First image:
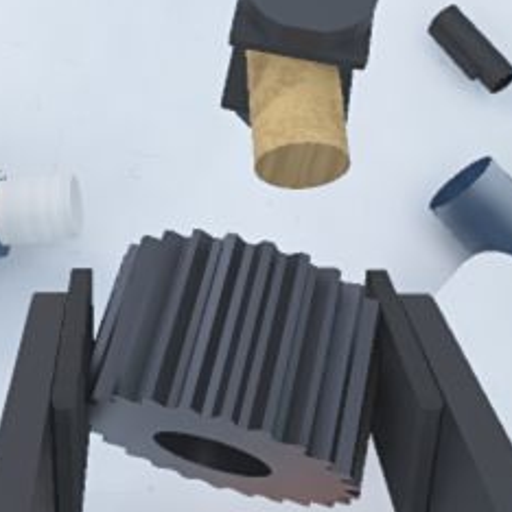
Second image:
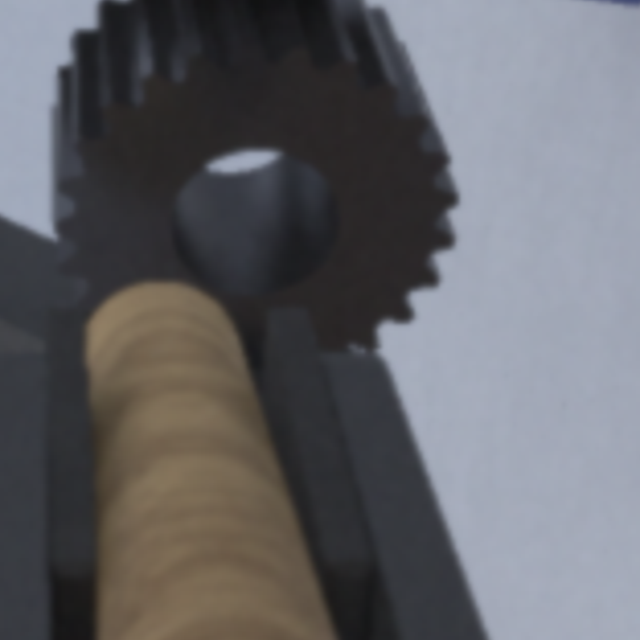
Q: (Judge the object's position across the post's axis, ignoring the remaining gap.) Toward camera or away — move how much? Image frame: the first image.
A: 6.7 mm toward the camera.

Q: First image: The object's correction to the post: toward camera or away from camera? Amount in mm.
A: Toward camera, 6.7 mm.

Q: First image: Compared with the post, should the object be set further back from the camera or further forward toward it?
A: Further forward

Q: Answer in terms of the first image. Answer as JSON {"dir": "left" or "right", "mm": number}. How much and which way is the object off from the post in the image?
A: {"dir": "left", "mm": 6.5}

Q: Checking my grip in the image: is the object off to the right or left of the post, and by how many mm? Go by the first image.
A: Left, 6.5 mm

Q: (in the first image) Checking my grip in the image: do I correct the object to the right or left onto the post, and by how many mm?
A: Right, 6.5 mm

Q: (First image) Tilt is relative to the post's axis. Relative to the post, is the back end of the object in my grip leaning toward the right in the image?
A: No

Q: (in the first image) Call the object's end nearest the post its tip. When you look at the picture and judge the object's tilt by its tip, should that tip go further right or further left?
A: The tip should go further left.
